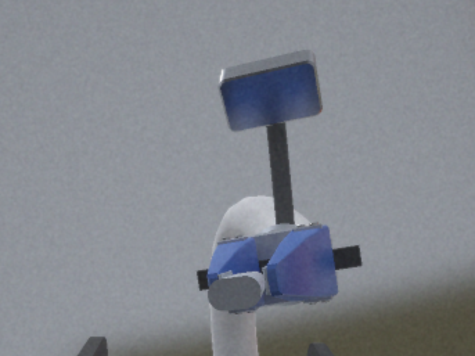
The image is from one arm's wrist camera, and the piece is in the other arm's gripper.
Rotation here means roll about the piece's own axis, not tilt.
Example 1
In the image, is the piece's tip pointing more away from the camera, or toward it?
toward
